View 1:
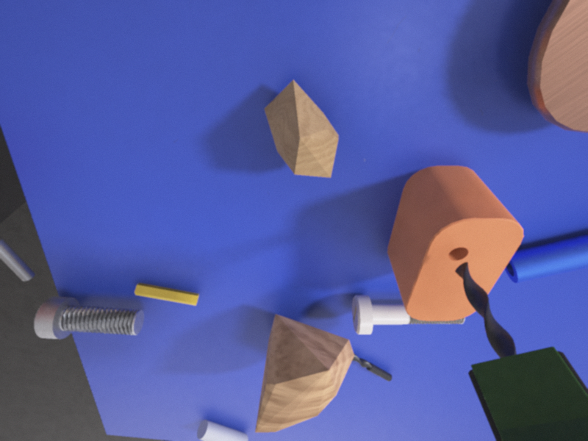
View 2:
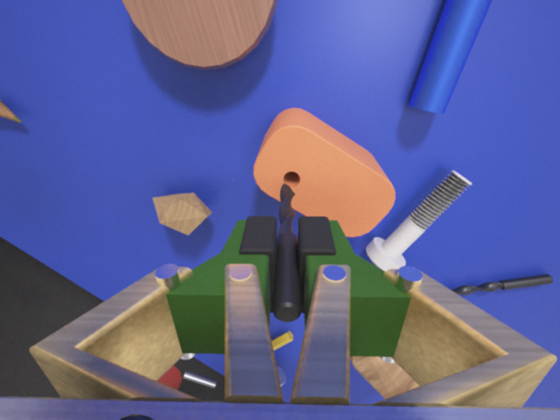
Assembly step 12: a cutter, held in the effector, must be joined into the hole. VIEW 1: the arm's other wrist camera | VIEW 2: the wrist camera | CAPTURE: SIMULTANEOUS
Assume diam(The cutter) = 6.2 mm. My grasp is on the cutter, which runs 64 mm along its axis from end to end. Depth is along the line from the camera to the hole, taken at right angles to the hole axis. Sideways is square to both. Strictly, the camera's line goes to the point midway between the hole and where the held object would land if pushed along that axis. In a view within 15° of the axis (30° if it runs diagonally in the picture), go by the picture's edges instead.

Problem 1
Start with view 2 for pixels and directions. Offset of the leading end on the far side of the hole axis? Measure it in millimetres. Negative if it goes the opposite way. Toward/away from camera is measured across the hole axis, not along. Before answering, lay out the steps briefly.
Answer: View 2: leading end at (287, 189), hole at (291, 179)
View 1: leading end at (461, 267), hole at (458, 254)
Let g be the gap along the axis, d the offset away from view 2's camera, and s the offset to the right in view 2
s ≈ -1.5 mm
In view 2 it looks 4.1 mm out along the axis: 0.4 g + 0.92 d + 0.01 s = 4.1
In view 1 it looks 4.6 mm out along the axis: 0.78 g - 0.08 d + 0.62 s = 4.6
Solving: g = 7.2 mm, d = 1.3 mm
Final answer: +1.3
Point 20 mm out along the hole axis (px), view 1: (482, 297)
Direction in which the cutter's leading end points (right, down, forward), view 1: [0.00, -0.65, 0.76]
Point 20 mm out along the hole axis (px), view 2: (290, 200)
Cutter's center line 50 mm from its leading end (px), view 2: (287, 272)
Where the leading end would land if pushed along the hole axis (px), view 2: (288, 182)
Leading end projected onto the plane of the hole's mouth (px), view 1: (453, 252)
